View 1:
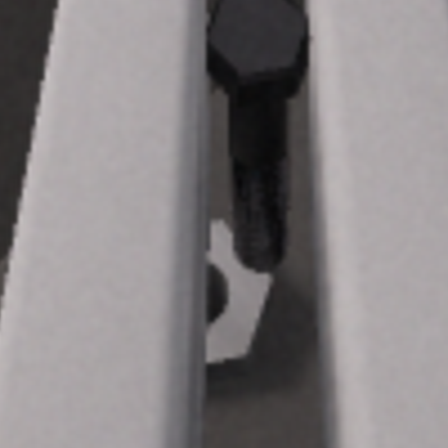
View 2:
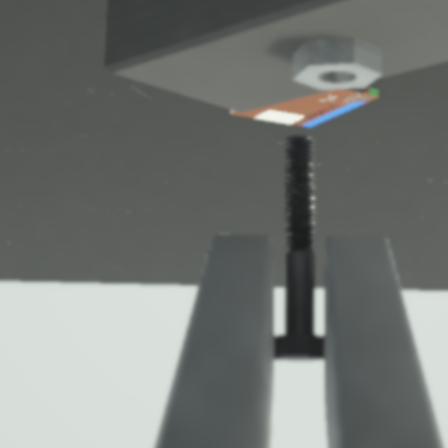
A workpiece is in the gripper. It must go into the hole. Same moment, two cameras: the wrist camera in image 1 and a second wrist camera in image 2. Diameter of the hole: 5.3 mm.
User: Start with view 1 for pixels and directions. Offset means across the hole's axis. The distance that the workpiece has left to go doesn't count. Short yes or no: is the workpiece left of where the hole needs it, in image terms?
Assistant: No

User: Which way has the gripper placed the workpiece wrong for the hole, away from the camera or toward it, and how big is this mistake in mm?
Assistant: Toward the camera, 0.7 mm.
